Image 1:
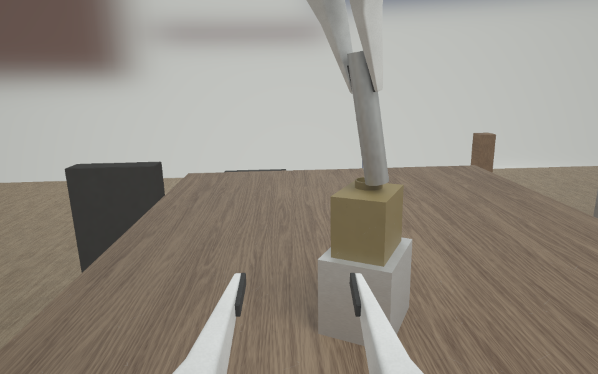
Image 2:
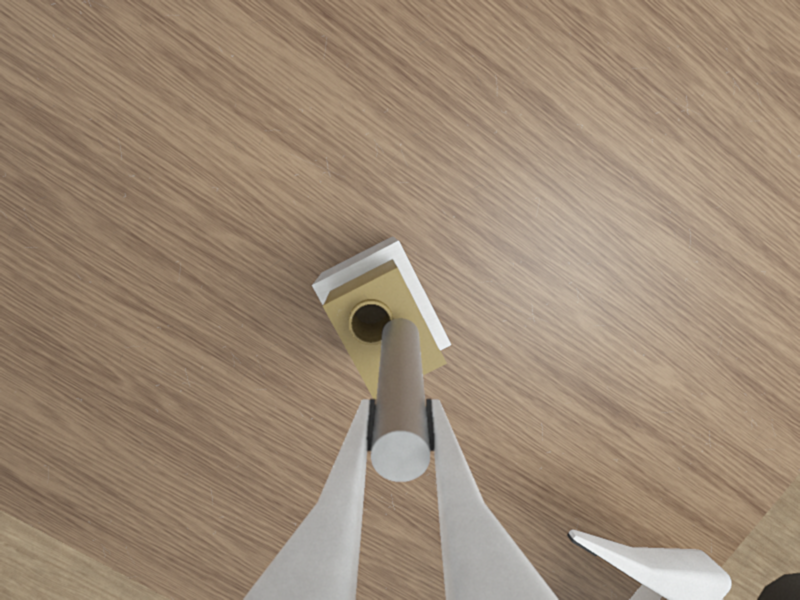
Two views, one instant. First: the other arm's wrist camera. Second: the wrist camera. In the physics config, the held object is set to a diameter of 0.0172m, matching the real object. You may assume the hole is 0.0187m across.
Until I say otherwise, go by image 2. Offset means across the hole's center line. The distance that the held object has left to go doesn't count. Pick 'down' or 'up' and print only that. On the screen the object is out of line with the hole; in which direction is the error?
down
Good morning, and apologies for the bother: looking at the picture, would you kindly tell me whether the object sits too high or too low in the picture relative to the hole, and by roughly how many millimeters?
Too low, by 6 mm
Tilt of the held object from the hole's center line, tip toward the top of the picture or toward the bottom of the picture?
up
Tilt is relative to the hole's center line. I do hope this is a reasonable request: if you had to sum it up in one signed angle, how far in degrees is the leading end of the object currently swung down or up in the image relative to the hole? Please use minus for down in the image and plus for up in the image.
+8°
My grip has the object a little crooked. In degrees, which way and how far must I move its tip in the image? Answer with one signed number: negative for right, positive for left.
4°
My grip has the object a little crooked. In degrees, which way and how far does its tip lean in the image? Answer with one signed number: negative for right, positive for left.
-4°
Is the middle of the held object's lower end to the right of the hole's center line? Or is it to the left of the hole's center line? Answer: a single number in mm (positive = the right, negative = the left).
14
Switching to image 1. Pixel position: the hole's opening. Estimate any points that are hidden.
(368, 179)
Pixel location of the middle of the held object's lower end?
(377, 182)
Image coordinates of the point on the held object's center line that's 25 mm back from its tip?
(372, 148)
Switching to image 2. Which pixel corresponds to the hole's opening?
(371, 323)
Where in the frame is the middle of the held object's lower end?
(400, 335)
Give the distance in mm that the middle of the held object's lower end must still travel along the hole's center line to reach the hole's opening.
2 mm
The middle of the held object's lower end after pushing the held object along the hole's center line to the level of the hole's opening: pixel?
(400, 334)
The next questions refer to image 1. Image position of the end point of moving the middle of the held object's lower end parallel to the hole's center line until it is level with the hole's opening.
(377, 184)
